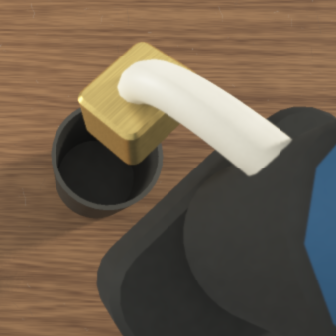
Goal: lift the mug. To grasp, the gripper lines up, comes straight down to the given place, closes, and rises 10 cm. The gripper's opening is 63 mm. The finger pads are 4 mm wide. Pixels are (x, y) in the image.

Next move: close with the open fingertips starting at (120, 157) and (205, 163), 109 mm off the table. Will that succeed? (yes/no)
no
